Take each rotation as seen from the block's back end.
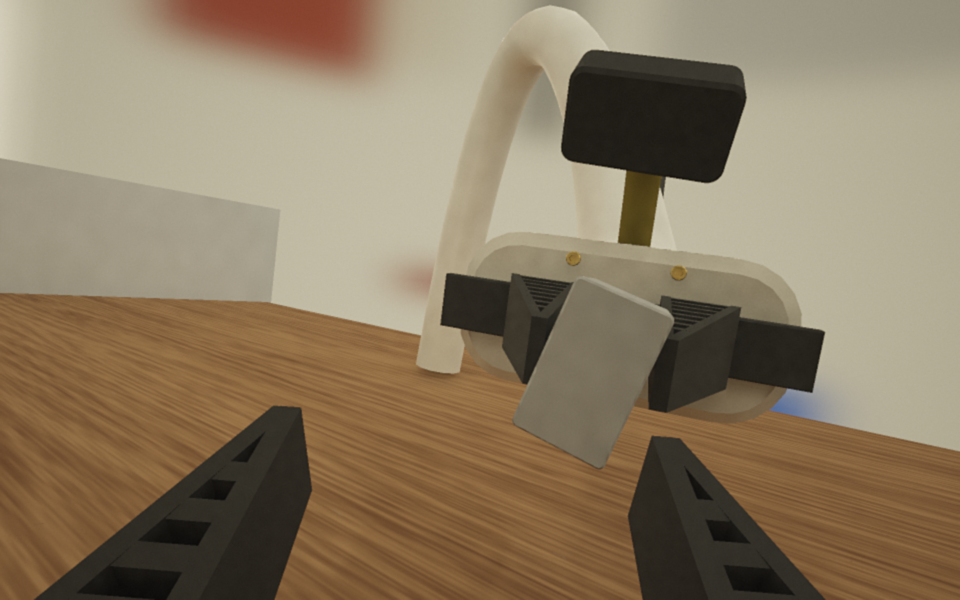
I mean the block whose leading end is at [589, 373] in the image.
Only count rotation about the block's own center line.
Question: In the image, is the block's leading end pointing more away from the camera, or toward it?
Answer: toward

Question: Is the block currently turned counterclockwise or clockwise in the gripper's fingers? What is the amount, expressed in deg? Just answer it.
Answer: counterclockwise, 15°

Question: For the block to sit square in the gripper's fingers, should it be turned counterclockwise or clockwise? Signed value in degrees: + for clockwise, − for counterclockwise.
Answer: 15
